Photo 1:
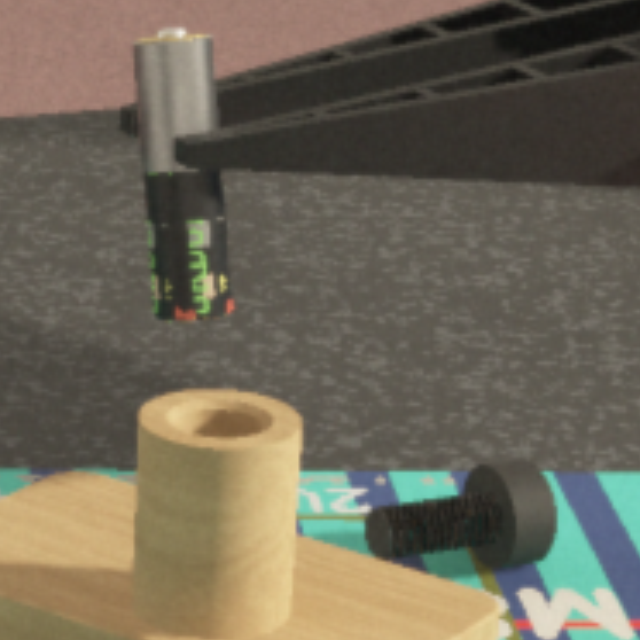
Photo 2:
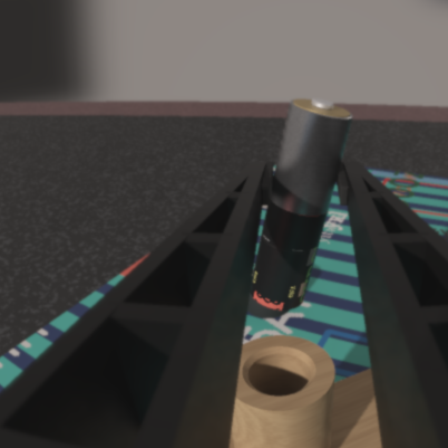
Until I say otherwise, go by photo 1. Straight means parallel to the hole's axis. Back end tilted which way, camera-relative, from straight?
Away from the camera.

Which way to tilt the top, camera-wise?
Toward the camera.

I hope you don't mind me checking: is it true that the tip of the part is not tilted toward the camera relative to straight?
No

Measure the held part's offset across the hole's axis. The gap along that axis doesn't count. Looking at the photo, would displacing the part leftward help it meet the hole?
No

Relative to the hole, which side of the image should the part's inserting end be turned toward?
Left

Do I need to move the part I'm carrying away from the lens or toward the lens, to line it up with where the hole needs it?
I need to move it away from the lens.

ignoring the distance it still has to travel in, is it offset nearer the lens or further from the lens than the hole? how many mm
nearer the lens, 3.6 mm
